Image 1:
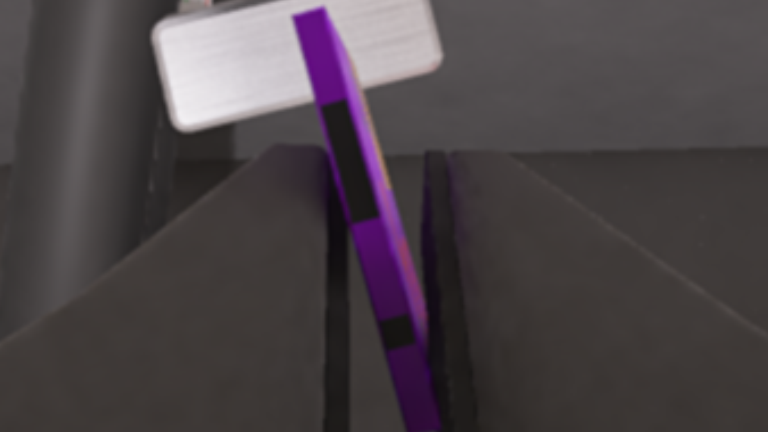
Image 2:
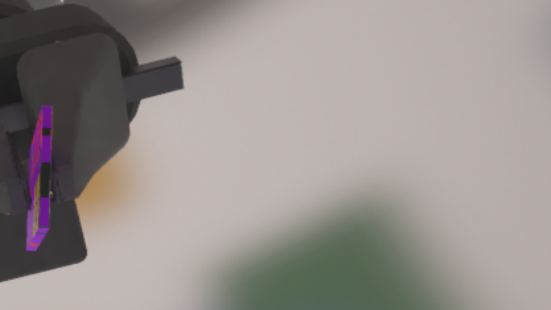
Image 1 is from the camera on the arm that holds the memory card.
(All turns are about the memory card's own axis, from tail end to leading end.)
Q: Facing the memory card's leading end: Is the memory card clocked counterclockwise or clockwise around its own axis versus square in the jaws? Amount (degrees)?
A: 17° clockwise
